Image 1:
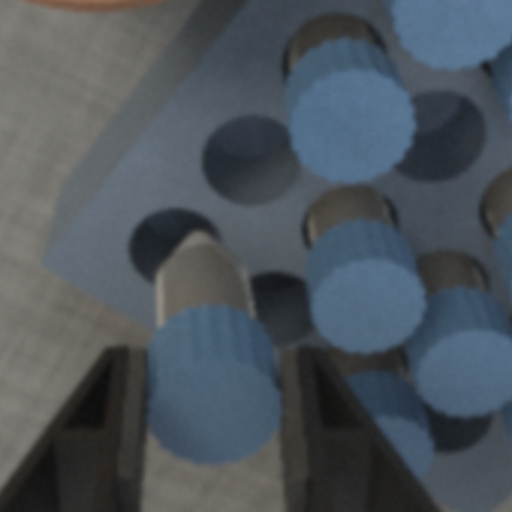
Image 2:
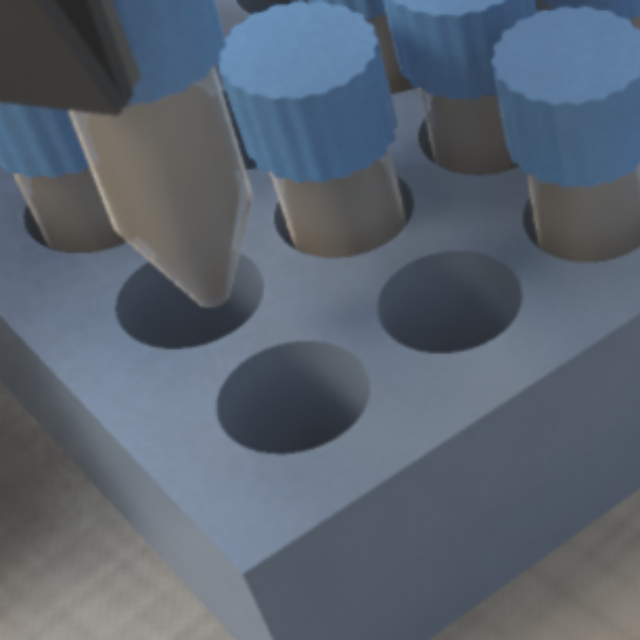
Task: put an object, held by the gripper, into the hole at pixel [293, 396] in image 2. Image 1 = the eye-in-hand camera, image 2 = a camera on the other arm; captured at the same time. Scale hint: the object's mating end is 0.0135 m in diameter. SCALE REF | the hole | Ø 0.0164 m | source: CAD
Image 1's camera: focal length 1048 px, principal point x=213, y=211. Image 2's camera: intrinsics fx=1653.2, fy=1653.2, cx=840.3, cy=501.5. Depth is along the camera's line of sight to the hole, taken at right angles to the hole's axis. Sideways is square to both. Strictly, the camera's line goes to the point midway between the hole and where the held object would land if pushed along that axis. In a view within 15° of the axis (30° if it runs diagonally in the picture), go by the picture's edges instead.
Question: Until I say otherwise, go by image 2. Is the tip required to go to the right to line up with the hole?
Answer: yes
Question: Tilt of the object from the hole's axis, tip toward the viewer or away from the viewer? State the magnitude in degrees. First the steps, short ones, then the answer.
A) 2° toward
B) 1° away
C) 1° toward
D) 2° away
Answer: If it were straight, the object would be seen about 48° from end-on
It's seen about 50° from end-on
Its back end leans 50 - 48 = 2° away from the viewer, so its tip points toward the viewer
Answer: A
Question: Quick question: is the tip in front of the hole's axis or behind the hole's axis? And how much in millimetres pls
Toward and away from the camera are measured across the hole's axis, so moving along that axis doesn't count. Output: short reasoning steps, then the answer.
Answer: Image 2: tip at x=213, y=296, hole at x=293, y=396
Image 1: tip at x=198, y=241, hole at x=176, y=249
Let g be the gap along the axis, d the offset away from image 2's camera, and s the offset to the right in image 2
s ≈ -4.1 mm
In image 2 it looks 12.3 mm out along the axis: 0.69 g + 0.72 d + 0.01 s = 12.3
In image 1 it looks -1.6 mm out along the axis: 0.52 g - 0.53 d + 0.67 s = -1.6
Solving: g = 10.0 mm, d = 7.6 mm
Answer: 7.6 mm behind
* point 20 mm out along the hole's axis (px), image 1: x=172, y=318
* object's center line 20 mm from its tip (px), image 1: x=205, y=314
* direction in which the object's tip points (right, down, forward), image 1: [-0.06, -0.49, 0.87]
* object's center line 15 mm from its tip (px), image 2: x=174, y=182
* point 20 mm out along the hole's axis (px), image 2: x=245, y=262
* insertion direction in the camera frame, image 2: [-0.02, 0.61, 0.79]
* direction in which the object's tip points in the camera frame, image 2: [-0.03, 0.66, 0.75]
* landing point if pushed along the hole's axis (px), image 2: x=238, y=360
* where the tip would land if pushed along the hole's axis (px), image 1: x=199, y=210
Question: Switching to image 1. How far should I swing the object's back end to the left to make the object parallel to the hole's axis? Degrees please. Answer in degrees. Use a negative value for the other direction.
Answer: 3
